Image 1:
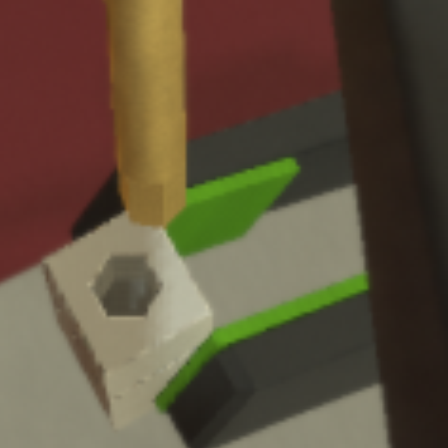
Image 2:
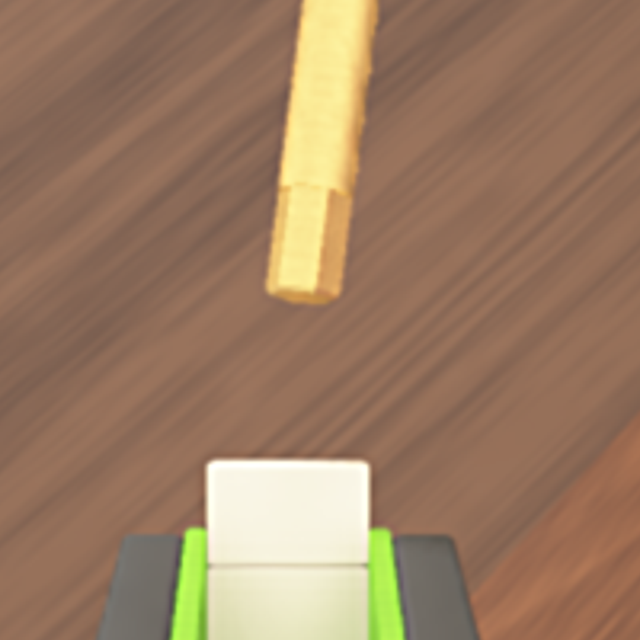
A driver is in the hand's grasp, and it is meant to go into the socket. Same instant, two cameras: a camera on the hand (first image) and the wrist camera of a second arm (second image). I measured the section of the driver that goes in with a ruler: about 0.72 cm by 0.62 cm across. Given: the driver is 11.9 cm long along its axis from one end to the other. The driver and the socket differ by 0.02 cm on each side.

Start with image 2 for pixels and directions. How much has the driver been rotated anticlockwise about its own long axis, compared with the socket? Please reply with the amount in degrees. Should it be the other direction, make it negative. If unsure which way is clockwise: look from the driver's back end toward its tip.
-10.5
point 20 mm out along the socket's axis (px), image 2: [287, 278]
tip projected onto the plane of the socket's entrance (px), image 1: [159, 251]
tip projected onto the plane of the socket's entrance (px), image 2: [302, 465]
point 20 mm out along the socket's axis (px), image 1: [116, 225]
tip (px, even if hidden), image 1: [153, 201]
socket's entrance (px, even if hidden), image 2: [287, 475]
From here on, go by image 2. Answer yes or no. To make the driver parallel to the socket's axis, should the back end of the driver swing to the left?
yes
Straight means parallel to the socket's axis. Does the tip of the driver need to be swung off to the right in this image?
Yes.
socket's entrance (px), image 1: [125, 285]
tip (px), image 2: [302, 297]
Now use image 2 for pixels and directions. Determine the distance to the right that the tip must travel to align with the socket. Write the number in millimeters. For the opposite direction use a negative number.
-1.4
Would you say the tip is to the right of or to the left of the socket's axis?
right
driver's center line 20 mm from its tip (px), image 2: [328, 94]
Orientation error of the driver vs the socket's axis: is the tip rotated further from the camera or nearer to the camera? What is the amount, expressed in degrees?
further, 5.1°
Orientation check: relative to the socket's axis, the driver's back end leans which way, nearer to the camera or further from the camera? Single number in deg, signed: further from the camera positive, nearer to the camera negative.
-5.1
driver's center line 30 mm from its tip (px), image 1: [146, 46]
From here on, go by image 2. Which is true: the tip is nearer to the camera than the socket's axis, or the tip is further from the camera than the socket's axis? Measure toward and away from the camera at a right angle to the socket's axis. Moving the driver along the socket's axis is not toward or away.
nearer
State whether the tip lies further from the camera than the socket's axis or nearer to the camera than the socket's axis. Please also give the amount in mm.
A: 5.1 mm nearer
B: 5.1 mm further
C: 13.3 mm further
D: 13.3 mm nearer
A
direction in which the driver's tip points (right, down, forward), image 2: [-0.13, 0.99, -0.05]
